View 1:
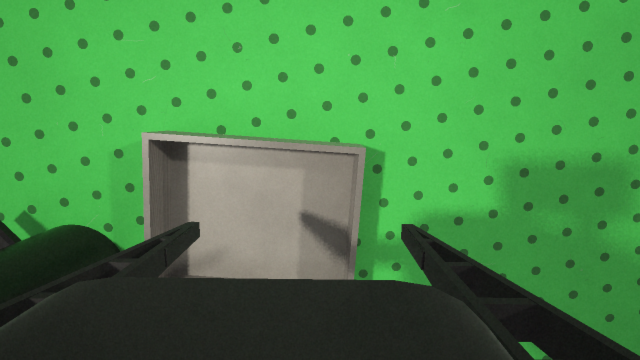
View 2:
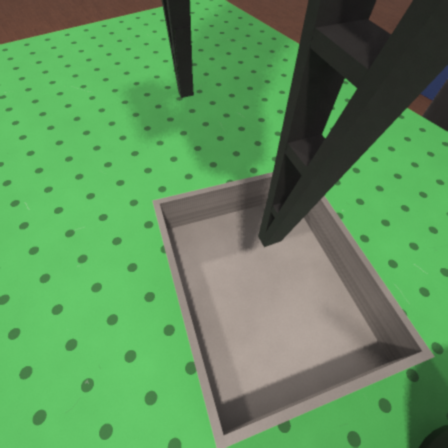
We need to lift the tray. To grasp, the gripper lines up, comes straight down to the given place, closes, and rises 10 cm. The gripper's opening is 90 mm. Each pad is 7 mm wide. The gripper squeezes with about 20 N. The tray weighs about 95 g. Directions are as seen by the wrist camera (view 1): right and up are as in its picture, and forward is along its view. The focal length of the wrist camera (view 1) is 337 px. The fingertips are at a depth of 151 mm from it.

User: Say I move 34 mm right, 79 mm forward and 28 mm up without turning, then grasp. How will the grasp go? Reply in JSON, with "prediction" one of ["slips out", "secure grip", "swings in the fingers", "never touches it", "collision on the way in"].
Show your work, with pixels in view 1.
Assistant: Open fingertips: (291, 171) and (423, 172)
Their height above the table: 13 mm
Way in: clear.
The fingers overlap it by 22 mm from their tips.
Width at the pads: 3 mm
Once gripped, the pads press on it head-on.
Weight: about 95 g
Center of mass: (257, 217), 76 mm horizontally from the middle of where it's gripped
The pads can hold that.
Answer: {"prediction": "secure grip"}
